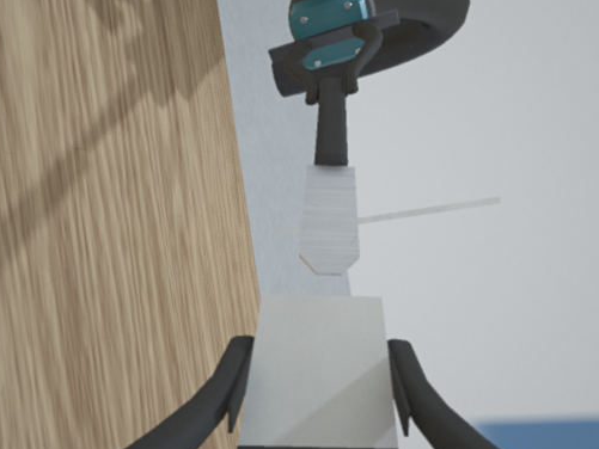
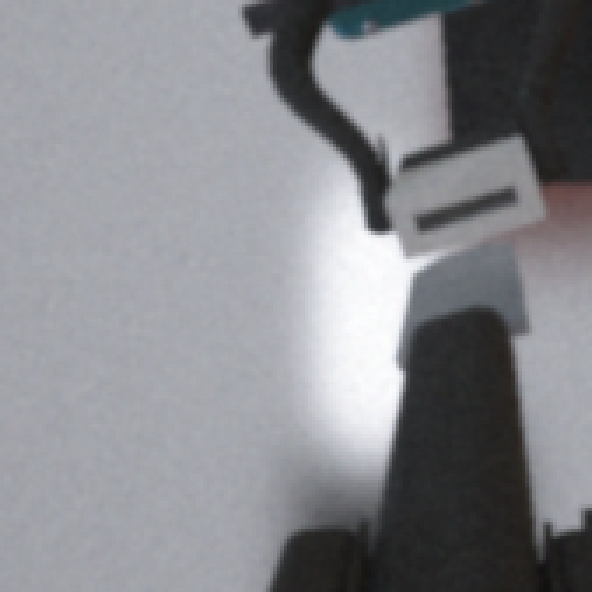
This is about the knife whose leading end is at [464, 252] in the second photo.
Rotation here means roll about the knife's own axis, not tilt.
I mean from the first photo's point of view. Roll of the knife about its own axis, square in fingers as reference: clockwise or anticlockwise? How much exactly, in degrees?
clockwise, 18.2°
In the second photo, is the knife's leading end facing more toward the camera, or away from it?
away
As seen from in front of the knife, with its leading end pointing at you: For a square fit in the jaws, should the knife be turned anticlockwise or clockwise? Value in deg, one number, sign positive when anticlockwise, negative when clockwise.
18.2
